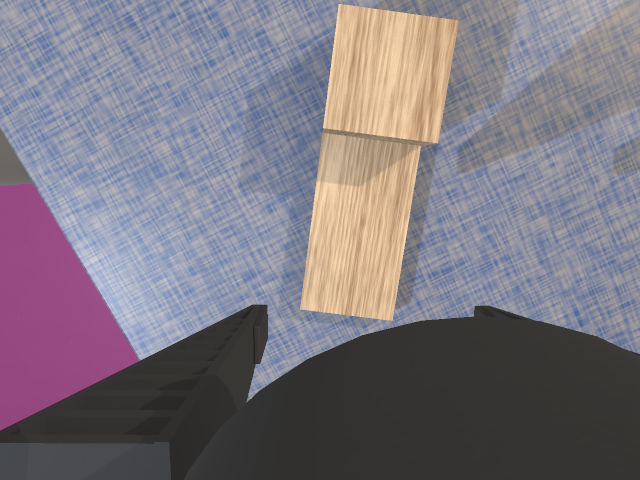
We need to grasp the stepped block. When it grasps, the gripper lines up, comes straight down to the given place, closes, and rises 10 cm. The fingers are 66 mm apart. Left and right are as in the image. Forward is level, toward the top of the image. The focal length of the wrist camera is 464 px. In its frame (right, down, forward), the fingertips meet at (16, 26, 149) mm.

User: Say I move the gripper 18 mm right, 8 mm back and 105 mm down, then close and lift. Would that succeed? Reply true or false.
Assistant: false

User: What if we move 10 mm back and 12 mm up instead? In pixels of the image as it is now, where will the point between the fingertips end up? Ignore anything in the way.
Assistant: (374, 368)

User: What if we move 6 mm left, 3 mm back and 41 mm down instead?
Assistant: (345, 295)

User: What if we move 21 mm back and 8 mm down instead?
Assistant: (366, 373)

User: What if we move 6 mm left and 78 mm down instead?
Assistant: (341, 266)

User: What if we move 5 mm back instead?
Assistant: (370, 335)

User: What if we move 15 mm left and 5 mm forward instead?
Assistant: (325, 307)

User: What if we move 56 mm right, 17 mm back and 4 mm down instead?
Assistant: (534, 365)

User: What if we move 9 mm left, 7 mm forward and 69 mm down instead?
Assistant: (334, 256)
